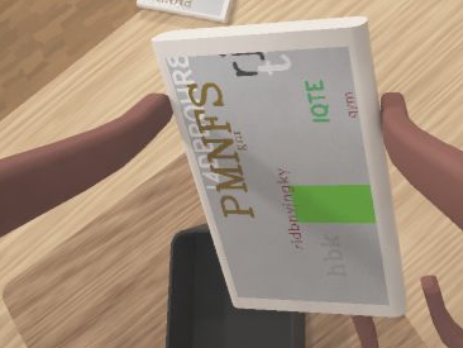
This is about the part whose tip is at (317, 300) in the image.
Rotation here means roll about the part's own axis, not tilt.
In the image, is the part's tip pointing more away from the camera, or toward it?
away
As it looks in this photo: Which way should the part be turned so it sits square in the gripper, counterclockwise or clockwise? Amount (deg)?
counterclockwise, 12 deg
